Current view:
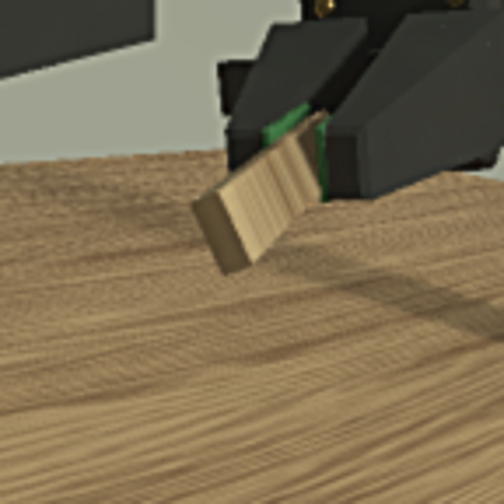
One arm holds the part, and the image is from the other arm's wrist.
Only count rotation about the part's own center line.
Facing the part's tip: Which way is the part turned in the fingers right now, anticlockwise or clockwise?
anticlockwise

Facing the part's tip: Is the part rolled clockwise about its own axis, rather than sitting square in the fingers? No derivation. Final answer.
no

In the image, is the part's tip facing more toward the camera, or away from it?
toward

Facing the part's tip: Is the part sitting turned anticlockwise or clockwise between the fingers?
anticlockwise
